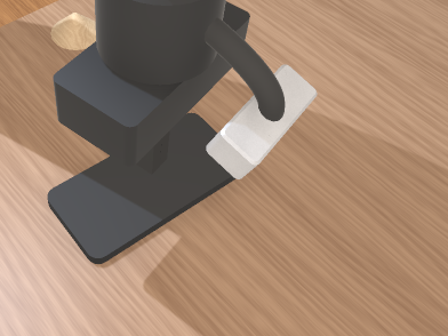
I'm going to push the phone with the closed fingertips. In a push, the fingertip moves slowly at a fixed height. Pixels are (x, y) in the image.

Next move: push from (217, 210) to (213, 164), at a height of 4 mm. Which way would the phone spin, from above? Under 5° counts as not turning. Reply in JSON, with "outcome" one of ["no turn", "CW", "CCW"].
{"outcome": "CCW"}
